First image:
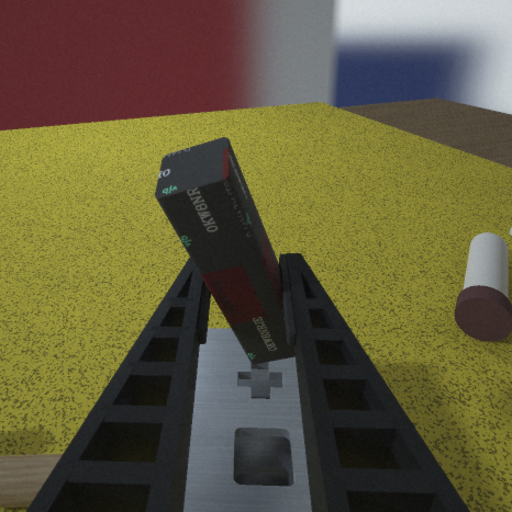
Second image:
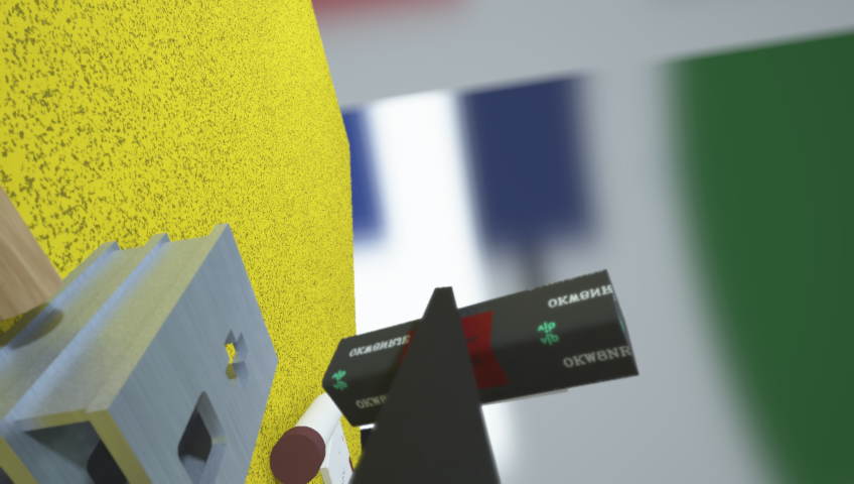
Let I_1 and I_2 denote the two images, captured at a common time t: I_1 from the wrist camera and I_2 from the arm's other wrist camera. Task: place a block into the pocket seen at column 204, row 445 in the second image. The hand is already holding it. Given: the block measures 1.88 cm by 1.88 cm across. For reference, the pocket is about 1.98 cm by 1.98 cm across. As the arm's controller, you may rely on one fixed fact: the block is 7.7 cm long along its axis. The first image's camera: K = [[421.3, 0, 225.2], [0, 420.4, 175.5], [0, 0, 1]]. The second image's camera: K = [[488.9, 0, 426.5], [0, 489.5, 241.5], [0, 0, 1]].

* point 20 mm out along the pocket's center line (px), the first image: [263, 411]
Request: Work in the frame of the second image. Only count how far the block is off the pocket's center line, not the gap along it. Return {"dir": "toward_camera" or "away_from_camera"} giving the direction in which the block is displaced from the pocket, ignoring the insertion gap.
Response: {"dir": "away_from_camera"}
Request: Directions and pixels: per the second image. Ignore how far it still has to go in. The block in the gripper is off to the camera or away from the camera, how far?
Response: Away from the camera, 16.6 mm.
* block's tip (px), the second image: [348, 381]
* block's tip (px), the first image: [274, 335]
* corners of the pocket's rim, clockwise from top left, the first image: [234, 427], [289, 428], [295, 486], [233, 484]
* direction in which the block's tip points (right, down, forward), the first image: [0.33, 0.76, 0.56]
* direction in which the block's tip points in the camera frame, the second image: [-0.89, 0.29, 0.36]
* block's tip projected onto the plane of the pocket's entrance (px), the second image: [230, 401]
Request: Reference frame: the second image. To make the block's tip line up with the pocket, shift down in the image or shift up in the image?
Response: down
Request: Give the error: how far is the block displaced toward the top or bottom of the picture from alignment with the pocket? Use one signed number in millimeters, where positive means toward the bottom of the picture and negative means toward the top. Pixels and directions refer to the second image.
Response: -10.0 mm
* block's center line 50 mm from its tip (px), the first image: [228, 238]
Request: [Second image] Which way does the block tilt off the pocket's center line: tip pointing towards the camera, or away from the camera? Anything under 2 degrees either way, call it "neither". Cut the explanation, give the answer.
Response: away
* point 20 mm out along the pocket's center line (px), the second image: [284, 431]
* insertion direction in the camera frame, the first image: [0.02, 0.93, 0.36]
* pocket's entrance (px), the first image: [263, 454]
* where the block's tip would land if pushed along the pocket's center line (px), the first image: [272, 406]
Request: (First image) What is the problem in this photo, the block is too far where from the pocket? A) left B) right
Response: B
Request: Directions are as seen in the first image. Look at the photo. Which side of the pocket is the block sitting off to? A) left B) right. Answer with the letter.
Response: B
